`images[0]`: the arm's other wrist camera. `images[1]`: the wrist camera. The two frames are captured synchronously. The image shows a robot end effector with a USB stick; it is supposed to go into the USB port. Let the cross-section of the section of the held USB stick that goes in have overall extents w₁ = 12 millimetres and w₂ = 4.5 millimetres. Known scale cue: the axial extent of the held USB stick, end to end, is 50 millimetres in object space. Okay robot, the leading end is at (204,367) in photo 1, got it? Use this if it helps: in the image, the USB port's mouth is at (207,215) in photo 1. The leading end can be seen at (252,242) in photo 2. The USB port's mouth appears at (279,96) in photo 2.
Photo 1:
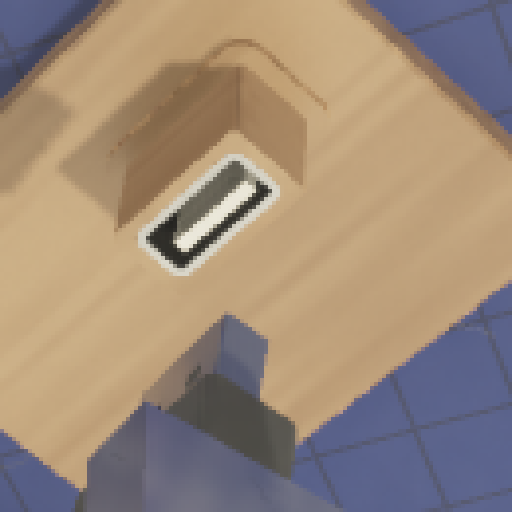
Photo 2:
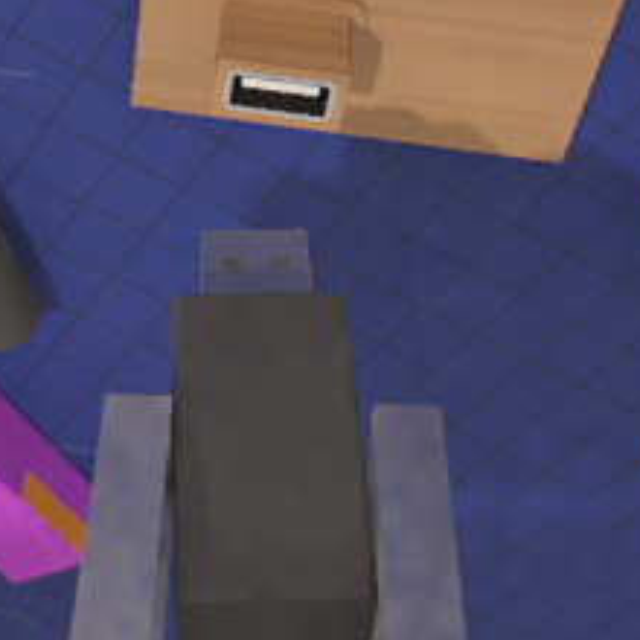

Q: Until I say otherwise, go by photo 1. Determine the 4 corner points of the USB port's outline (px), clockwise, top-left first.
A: (142,239), (234,157), (273,191), (181,271)
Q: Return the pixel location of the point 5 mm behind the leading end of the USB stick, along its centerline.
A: (196,405)
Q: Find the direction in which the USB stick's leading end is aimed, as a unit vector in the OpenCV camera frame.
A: [0.16, -0.63, 0.76]
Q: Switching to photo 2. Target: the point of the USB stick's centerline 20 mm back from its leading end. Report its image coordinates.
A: (261,375)
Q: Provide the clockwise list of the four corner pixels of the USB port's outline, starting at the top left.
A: (233,73), (331,87), (324,117), (228,104)
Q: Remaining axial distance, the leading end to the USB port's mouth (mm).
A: 26.9 mm
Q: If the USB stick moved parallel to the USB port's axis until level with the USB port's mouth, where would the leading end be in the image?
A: (261,94)
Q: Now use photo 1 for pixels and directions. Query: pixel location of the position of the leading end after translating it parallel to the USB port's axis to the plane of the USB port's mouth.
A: (223,199)
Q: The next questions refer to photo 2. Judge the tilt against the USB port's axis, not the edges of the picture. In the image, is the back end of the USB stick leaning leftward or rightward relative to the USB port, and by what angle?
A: Rightward, 5°
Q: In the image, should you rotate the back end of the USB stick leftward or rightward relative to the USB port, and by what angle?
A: Leftward, 5°
